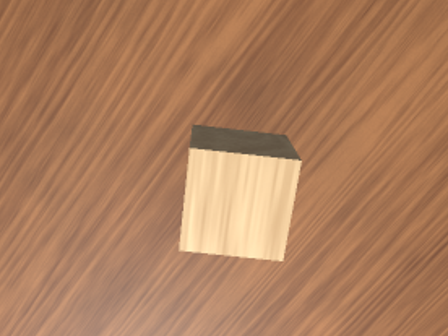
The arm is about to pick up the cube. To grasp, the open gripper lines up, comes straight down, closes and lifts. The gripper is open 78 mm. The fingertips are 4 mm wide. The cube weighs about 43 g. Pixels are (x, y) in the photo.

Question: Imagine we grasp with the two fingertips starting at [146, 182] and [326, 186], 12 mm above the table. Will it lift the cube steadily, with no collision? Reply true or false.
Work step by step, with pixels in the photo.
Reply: Way in: clear.
The fingers overlap it by 30 mm from their tips.
Width at the pads: 41 mm
Once gripped, the pads press on it about 5° from head-on.
Weight: about 43 g
Center of mass: [235, 189], 1 mm horizontally from the middle of where it's gripped
The pads can hold that.
Answer: true
